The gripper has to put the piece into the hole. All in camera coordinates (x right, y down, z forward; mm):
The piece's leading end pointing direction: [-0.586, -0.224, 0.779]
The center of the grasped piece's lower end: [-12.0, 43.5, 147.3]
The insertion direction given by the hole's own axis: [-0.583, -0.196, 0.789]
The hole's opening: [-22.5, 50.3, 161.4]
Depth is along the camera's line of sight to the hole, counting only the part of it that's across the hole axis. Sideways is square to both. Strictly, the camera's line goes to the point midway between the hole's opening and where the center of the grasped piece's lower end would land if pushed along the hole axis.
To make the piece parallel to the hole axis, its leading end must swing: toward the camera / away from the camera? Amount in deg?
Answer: away, 1°

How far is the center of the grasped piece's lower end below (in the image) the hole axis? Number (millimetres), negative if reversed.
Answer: -7.4

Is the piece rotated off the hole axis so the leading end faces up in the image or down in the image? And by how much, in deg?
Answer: up, 1°
